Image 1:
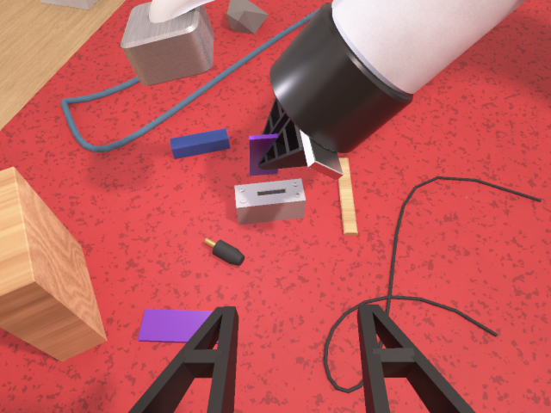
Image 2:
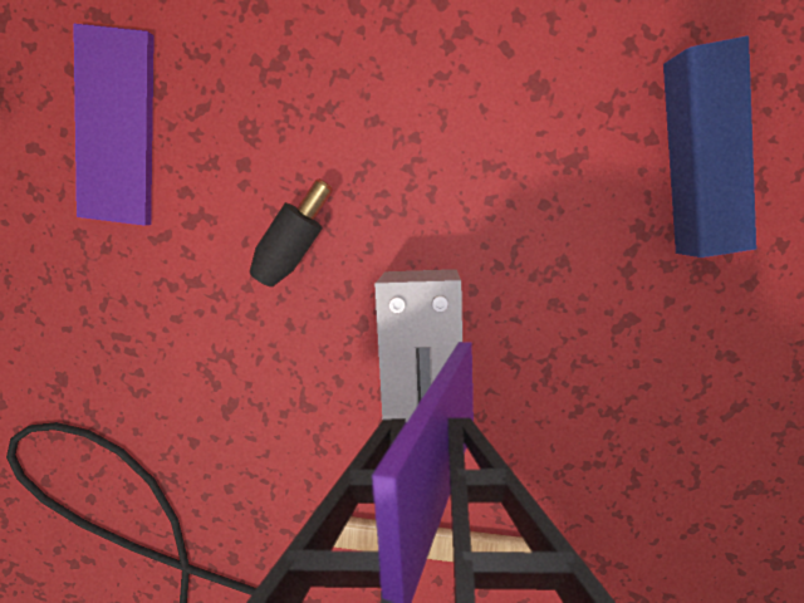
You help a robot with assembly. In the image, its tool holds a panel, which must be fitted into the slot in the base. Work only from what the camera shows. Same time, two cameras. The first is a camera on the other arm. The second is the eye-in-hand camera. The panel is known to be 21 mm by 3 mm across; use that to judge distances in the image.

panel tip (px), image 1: (263, 173)
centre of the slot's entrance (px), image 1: (271, 191)
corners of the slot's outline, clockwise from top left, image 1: (257, 191), (285, 188), (286, 192), (257, 195)
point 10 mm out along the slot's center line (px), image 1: (271, 183)
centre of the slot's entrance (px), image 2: (424, 389)
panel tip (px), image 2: (466, 385)
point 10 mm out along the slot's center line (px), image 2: (423, 404)
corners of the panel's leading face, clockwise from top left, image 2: (458, 341), (471, 342), (473, 427), (461, 426)
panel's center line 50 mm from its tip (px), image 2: (395, 536)
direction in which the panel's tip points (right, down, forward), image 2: [0.31, -0.23, 0.92]
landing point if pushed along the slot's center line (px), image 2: (463, 369)
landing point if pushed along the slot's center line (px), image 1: (263, 182)
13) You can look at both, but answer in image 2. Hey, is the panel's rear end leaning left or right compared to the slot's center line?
left
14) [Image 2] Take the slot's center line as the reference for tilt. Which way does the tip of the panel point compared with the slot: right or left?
Right
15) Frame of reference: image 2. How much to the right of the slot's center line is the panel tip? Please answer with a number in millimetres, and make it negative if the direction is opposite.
10.2
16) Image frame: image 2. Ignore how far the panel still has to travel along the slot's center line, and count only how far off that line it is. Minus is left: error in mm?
10.2 mm
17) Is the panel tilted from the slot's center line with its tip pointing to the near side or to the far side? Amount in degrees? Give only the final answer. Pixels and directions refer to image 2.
near side, 2 degrees
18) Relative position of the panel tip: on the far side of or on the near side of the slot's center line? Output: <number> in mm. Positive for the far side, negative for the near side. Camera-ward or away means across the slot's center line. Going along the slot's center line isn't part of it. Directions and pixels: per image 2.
-4.6
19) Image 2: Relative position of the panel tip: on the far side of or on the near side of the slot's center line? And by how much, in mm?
near side, 4.6 mm
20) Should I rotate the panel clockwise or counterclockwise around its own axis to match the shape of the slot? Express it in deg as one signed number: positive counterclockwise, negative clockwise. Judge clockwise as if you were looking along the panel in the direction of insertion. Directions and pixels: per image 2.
0
